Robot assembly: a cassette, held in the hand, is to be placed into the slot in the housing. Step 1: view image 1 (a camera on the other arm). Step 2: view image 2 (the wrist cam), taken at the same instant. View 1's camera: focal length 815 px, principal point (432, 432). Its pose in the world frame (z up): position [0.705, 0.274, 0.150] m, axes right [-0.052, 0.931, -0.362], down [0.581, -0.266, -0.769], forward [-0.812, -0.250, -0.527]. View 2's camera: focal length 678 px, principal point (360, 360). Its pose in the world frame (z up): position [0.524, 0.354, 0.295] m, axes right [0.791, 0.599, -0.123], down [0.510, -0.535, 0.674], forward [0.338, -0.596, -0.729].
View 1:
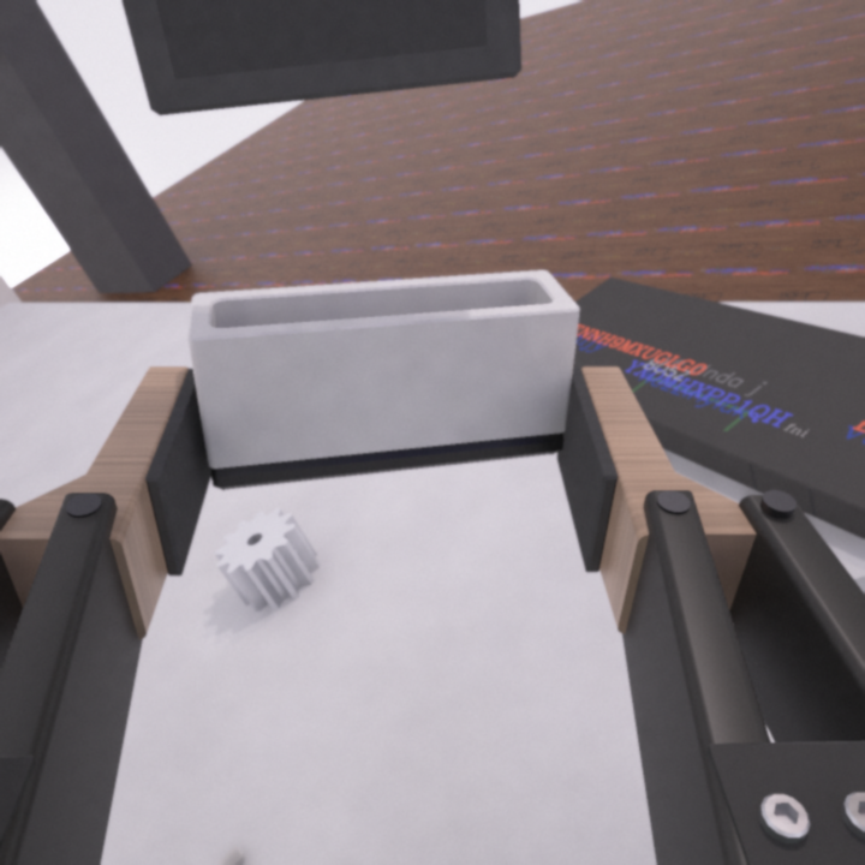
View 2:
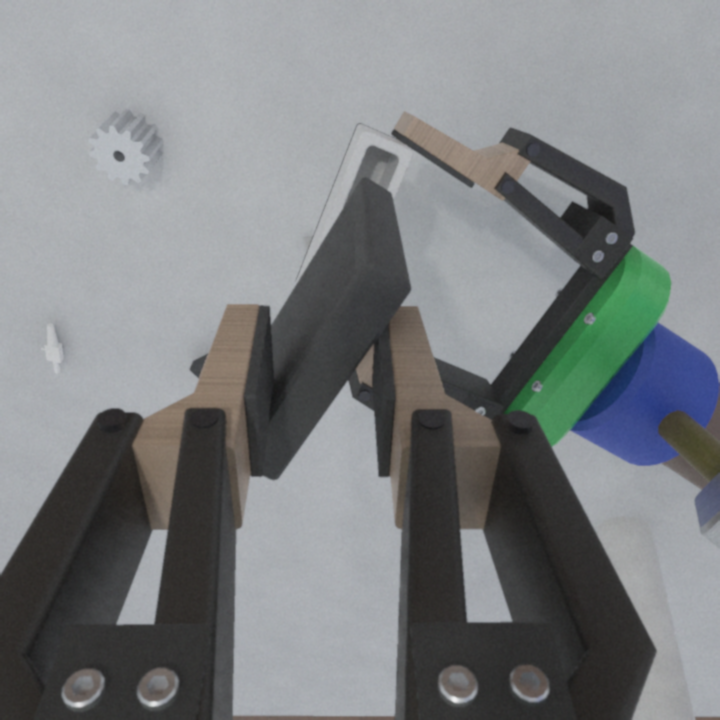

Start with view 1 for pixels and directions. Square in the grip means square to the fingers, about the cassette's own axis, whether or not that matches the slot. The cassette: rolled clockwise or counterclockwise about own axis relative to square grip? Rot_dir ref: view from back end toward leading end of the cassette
clockwise

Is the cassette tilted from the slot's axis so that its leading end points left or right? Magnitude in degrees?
right, 6°

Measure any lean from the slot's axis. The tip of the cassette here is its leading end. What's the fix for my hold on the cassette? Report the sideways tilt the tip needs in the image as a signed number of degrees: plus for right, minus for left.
-6°

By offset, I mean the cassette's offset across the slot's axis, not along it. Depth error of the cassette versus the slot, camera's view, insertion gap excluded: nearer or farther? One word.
farther

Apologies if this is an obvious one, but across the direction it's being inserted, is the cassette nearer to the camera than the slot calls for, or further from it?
further

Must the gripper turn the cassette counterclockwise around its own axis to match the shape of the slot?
yes

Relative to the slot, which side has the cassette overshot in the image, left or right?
Left
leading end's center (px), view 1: (338, 91)
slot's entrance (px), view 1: (384, 300)
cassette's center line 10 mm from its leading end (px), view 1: (327, 21)
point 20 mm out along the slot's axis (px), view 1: (381, 183)
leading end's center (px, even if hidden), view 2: (327, 265)
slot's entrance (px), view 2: (351, 232)
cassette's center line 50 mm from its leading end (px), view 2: (321, 341)
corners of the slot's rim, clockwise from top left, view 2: (369, 143), (401, 157), (335, 312), (305, 301)
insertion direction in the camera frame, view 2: [-0.07, -0.40, 0.91]
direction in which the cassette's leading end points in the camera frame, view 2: [-0.01, -0.48, 0.88]
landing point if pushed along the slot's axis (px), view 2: (325, 239)
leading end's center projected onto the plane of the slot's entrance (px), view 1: (347, 286)
